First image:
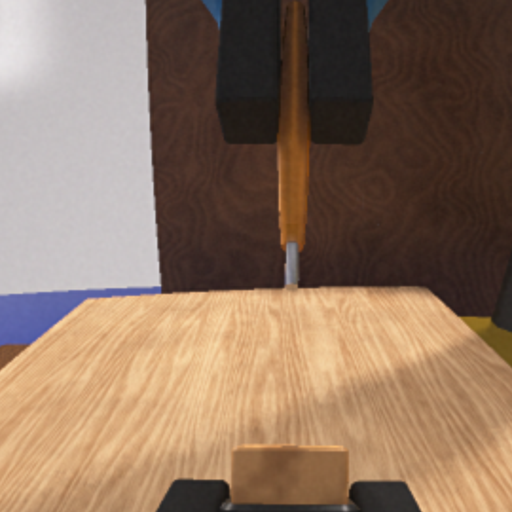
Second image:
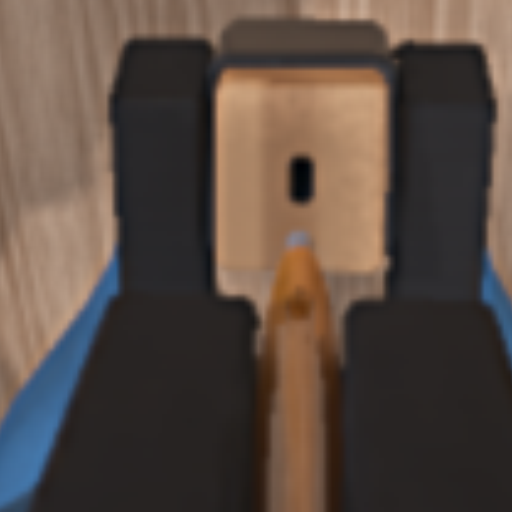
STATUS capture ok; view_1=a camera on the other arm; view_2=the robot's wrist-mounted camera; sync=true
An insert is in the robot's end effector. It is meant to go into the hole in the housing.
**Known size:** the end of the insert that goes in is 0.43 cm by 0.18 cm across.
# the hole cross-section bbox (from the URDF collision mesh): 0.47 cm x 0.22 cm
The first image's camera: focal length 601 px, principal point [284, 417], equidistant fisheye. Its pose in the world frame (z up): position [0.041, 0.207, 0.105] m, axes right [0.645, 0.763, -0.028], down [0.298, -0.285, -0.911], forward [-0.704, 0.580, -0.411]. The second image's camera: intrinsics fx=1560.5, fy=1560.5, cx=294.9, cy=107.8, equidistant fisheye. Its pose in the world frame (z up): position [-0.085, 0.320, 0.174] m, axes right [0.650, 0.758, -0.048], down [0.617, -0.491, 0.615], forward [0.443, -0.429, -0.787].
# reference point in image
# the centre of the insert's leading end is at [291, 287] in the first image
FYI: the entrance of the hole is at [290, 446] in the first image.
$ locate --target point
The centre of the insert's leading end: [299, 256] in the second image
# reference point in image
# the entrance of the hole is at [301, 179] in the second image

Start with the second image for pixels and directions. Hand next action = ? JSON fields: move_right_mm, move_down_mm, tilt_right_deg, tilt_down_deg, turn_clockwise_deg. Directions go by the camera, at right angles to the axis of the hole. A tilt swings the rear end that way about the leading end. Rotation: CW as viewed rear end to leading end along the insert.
{"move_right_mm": -0.1, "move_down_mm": 0.0, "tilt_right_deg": 0, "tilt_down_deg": 1, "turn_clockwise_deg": -1}
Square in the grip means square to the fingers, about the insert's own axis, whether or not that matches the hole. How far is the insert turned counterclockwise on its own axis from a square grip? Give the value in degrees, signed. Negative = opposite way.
0
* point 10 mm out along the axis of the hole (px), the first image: [290, 376]
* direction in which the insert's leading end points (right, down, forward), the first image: [-0.02, 1.00, -0.05]
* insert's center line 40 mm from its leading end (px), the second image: [298, 469]
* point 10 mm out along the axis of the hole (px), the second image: [300, 209]
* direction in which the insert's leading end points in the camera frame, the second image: [0.00, -0.19, 0.98]
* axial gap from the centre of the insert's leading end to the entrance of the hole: 23 mm
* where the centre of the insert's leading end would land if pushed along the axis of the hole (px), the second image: [302, 179]
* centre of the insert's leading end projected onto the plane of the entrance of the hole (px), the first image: [290, 446]
